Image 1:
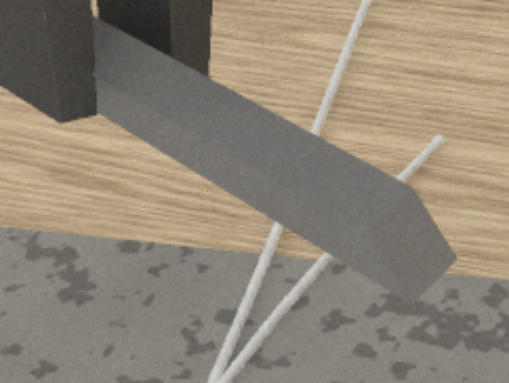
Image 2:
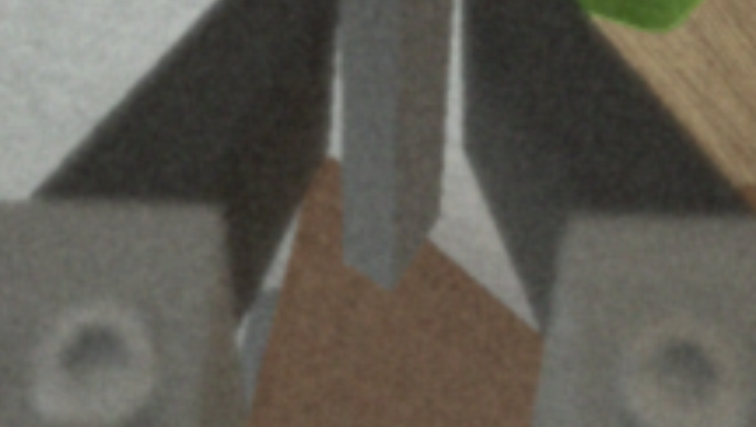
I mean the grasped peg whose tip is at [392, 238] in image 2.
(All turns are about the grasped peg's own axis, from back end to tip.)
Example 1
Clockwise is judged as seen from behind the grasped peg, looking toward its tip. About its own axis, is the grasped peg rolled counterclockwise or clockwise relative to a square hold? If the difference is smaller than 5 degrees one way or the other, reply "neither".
Clockwise
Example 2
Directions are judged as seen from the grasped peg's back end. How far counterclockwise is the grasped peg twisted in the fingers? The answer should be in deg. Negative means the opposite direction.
-31
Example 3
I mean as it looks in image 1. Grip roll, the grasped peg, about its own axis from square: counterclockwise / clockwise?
Counterclockwise
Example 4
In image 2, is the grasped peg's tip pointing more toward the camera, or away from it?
Away
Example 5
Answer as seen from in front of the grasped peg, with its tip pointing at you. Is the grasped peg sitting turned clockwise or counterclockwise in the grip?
Counterclockwise
